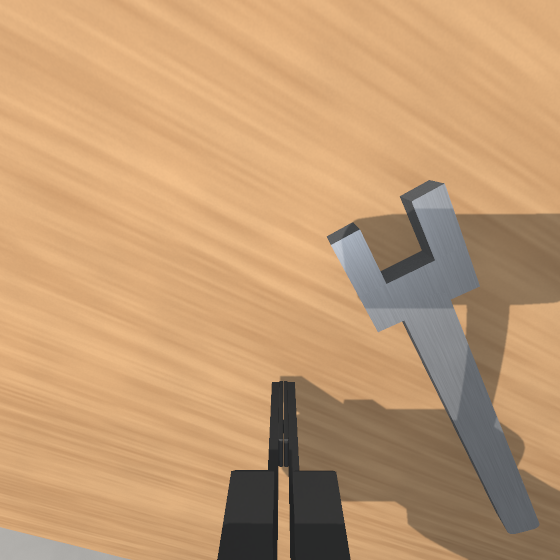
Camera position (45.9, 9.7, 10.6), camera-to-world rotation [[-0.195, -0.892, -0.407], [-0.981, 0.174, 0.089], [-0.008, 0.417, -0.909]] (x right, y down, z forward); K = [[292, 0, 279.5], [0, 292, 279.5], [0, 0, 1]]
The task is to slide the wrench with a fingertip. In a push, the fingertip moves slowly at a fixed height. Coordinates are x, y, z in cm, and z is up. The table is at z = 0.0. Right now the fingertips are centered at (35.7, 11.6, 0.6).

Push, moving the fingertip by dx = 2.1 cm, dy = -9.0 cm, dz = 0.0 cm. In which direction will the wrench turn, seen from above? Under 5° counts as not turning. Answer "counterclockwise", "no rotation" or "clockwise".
clockwise

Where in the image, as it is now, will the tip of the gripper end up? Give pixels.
(491, 324)

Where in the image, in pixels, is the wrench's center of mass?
(462, 395)

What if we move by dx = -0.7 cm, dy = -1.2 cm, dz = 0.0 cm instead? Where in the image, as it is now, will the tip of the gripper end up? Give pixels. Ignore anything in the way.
(312, 400)
